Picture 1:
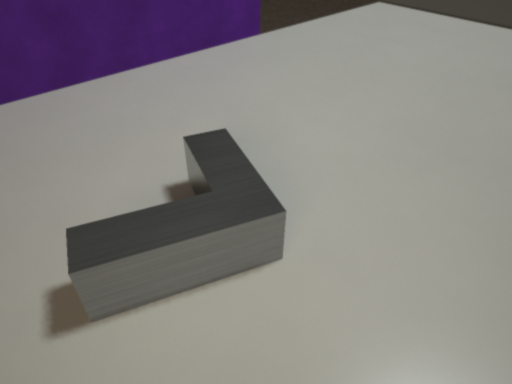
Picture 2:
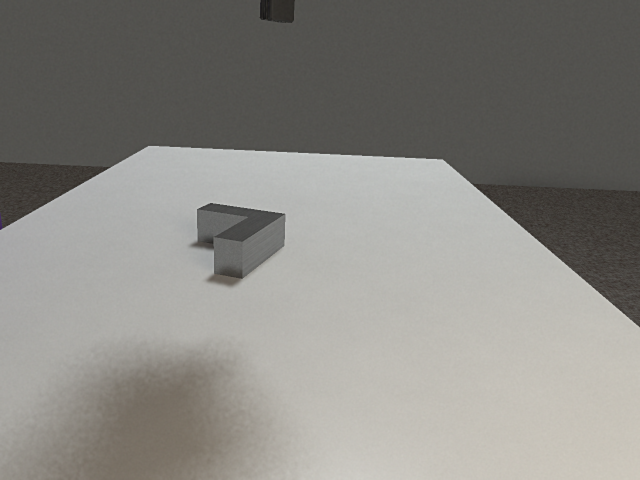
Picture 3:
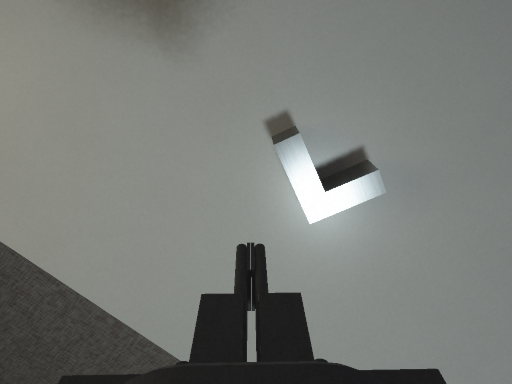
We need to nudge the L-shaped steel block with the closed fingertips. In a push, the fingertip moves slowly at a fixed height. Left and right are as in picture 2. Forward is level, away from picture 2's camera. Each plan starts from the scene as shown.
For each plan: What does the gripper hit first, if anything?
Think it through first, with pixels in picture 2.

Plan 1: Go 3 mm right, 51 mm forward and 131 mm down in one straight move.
Path of the gripper's tip: (276, 21) to (281, 192)
Height above the table: 193 mm to 62 mm
Nothing is in the way.
Answer: Nothing

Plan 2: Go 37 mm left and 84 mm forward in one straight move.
Path of the gripper's tip: (276, 21) to (239, 24)
Height above the table: 193 mm to 193 mm
Nothing is in the way.
Answer: Nothing

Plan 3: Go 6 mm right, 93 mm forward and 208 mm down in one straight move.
Path of the gripper's tip: (276, 21) to (285, 259)
Height above the table: 193 mm to -15 mm
After 177 mm, a finger hits the L-shaped steel block at (278, 218).
Answer: The L-shaped steel block

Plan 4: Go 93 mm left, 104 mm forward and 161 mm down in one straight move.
Path of the gripper's tip: (276, 21) to (183, 204)
Height above the table: 193 mm to 32 mm
Nothing is in the way.
Answer: Nothing
